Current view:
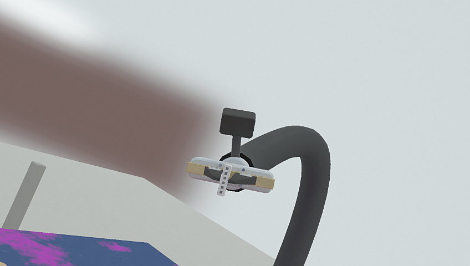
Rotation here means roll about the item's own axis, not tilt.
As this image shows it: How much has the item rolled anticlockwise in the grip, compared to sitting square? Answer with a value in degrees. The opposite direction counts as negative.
-4
